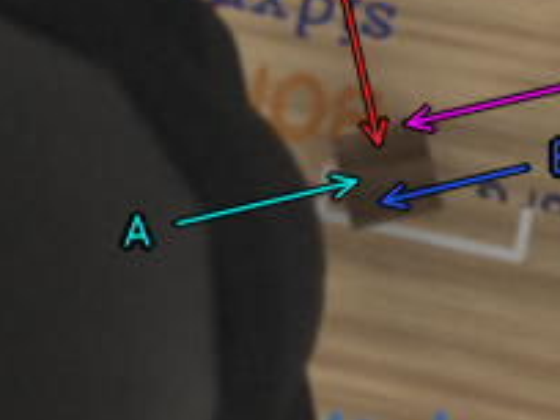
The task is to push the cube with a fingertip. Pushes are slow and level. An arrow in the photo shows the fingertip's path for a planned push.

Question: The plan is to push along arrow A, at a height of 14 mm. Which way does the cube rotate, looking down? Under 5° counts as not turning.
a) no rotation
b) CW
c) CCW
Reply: a
